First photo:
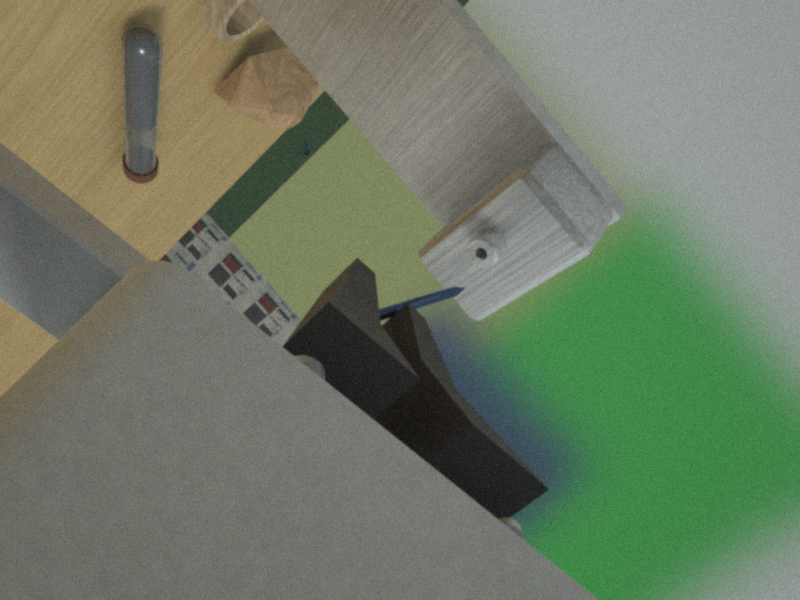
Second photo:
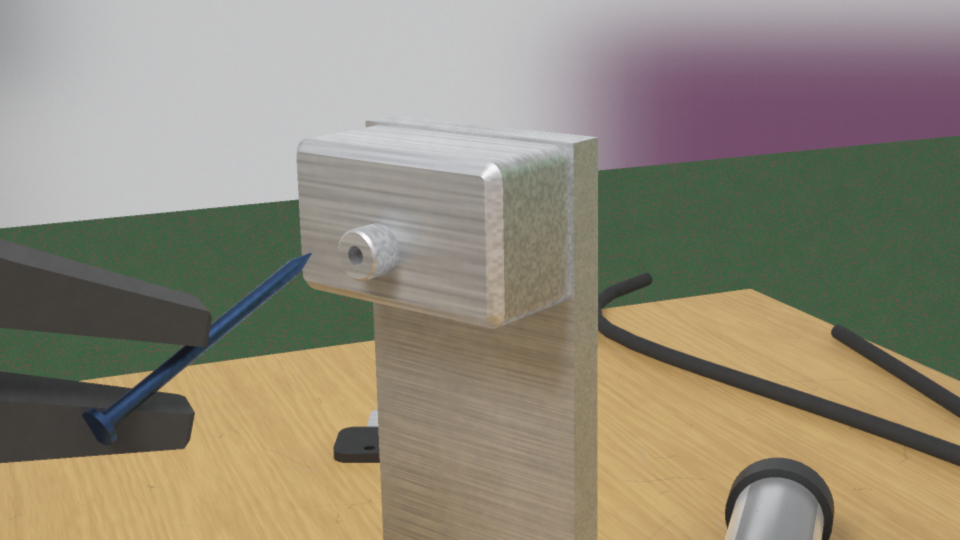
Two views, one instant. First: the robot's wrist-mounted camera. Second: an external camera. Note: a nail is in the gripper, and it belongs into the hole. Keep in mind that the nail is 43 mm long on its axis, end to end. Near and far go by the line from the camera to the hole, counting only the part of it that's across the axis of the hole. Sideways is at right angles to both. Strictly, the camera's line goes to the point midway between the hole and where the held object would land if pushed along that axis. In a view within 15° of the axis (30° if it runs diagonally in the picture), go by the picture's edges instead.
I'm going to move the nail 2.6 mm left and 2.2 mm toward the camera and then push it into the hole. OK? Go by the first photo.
No. Tilt the nail's back end 21° right and 3° away from the camera, pivoting on its tip. Then make that move, and guide it straight in.

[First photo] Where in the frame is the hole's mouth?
(481, 253)

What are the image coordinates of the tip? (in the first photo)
(464, 288)

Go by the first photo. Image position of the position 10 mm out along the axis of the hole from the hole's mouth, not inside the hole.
(463, 273)

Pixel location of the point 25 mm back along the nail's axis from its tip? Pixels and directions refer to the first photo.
(386, 312)

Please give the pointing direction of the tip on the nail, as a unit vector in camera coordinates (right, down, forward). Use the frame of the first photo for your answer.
[0.72, -0.22, 0.66]

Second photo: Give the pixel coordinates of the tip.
(310, 253)

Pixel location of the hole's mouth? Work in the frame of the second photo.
(355, 255)

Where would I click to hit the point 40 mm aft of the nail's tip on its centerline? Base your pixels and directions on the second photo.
(114, 414)

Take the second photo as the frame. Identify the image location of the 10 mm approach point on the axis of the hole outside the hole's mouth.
(309, 269)

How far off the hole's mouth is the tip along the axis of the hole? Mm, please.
11.2 mm

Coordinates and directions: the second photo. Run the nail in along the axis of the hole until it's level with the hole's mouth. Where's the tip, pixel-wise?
(362, 239)

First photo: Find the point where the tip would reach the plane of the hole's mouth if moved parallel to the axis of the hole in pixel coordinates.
(484, 265)
